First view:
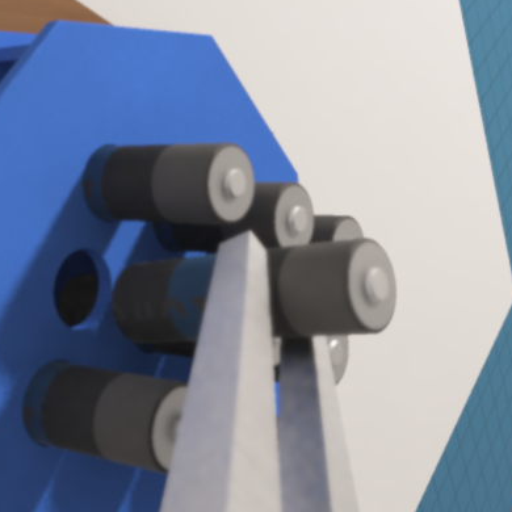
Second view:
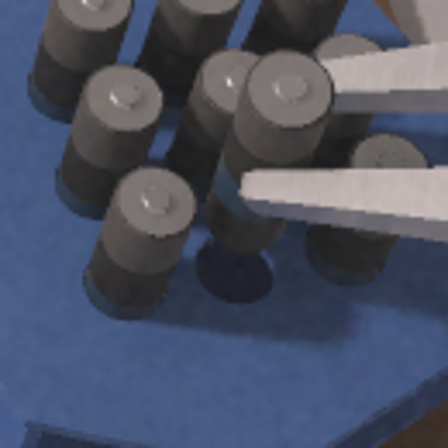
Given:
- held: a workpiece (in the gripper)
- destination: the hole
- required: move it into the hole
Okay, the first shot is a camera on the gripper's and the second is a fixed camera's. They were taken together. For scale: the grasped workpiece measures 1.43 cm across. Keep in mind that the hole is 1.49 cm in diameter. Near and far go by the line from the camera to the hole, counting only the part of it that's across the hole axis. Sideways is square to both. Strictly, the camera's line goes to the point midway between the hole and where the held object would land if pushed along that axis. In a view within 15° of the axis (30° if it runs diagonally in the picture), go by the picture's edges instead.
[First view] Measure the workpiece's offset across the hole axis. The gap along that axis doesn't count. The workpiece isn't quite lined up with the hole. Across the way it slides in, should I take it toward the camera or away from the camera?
toward
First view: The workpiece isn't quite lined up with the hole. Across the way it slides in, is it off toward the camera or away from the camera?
away
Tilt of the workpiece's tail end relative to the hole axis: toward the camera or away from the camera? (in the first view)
toward
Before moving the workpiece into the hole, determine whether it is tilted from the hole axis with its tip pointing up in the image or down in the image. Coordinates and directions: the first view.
down
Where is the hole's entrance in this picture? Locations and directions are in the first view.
[83, 288]
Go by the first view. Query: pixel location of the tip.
[138, 302]
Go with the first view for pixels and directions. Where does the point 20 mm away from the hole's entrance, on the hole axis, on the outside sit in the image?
[164, 296]
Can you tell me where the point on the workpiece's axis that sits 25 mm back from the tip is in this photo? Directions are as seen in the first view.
[244, 294]
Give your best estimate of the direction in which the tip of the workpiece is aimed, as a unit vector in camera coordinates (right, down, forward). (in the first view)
[-0.75, 0.18, 0.63]
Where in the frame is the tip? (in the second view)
[245, 216]
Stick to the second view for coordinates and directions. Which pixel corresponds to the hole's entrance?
[235, 267]
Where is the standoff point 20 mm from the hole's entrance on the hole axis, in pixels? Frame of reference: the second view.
[261, 211]
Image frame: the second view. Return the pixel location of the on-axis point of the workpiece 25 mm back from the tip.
[266, 156]
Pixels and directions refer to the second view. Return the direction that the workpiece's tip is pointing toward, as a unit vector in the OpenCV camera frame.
[0.03, 0.39, 0.92]
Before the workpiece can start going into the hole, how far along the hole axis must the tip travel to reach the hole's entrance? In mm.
10.2 mm
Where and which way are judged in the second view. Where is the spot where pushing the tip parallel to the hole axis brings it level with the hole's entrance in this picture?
[232, 244]
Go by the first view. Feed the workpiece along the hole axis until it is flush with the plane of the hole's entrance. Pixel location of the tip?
[98, 298]
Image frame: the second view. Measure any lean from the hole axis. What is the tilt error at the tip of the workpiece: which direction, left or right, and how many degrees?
Right, 2°
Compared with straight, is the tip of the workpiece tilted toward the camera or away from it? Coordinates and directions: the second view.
The tip is tilted 8° away from the camera.
